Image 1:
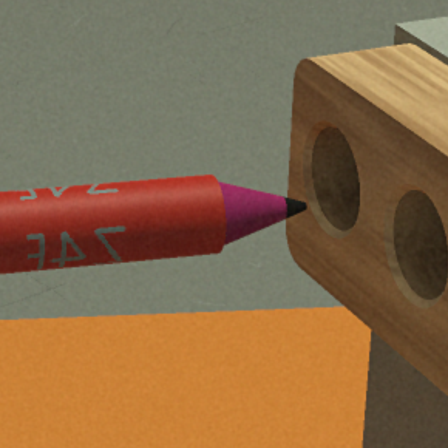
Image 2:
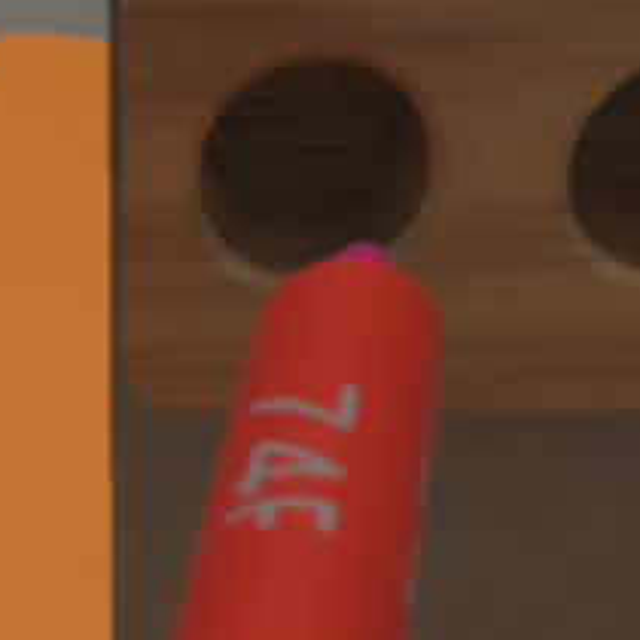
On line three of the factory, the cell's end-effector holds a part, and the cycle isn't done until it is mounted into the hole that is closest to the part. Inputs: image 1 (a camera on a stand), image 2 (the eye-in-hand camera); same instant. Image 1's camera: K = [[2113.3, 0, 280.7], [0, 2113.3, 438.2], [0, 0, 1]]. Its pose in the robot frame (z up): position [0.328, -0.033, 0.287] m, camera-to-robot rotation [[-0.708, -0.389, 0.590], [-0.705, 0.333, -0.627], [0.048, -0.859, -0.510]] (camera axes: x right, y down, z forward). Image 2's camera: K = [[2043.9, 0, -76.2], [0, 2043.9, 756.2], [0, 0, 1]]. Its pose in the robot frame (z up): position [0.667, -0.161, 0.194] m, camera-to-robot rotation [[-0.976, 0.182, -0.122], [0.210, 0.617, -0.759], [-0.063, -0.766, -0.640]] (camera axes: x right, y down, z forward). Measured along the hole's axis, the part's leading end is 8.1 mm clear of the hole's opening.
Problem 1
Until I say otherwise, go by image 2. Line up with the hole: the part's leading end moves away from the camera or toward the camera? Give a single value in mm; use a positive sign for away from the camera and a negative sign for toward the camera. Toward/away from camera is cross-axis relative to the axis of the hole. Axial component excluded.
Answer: -3.5

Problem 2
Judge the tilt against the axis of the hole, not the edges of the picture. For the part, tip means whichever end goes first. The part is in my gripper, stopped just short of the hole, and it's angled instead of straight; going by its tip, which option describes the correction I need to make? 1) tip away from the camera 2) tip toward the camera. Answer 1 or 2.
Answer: 2

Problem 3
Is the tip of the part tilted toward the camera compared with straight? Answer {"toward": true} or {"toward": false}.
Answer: {"toward": false}

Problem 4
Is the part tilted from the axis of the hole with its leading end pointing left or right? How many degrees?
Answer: 9° right

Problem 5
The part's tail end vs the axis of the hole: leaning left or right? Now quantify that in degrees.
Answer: 9° left

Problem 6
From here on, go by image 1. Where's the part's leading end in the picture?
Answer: (305, 206)

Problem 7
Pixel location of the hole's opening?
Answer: (330, 180)

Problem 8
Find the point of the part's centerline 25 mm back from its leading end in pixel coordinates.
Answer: (188, 216)

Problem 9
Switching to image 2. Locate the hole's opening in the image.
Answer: (314, 178)

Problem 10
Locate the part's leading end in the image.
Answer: (366, 243)

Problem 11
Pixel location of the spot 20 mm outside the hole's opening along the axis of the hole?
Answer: (327, 278)

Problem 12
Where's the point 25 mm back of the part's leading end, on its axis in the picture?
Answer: (340, 378)

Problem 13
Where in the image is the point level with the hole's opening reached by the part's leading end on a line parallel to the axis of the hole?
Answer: (360, 204)

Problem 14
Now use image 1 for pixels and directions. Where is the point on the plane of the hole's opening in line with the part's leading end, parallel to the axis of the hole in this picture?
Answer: (340, 200)

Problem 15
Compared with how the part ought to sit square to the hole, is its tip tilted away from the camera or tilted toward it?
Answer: Toward it

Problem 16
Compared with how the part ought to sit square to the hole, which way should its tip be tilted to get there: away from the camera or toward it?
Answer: Away from the camera
